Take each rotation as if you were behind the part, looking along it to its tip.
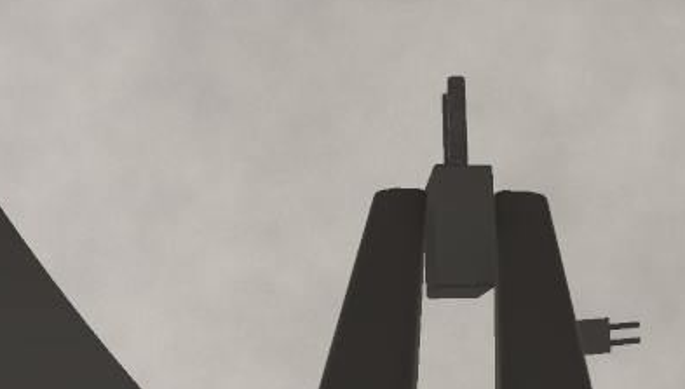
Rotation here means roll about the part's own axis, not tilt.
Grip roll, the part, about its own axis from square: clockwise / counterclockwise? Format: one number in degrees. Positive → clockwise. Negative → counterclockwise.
7
